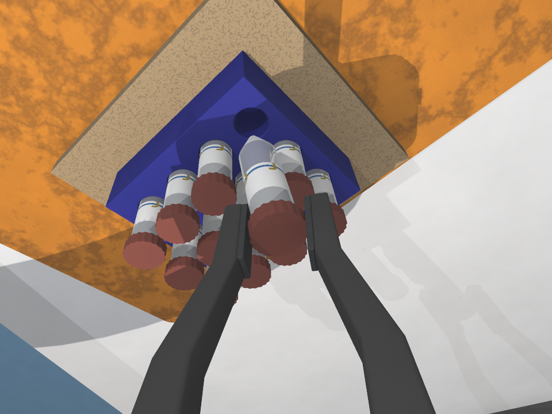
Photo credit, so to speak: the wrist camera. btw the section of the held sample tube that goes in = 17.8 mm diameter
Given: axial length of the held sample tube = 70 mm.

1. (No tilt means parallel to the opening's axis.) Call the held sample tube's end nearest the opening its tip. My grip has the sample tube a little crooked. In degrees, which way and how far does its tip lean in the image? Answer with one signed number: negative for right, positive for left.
6°

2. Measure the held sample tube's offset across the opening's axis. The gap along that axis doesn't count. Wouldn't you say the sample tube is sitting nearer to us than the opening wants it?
Yes

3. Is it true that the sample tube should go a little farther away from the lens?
Yes

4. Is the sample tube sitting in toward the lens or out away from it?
in
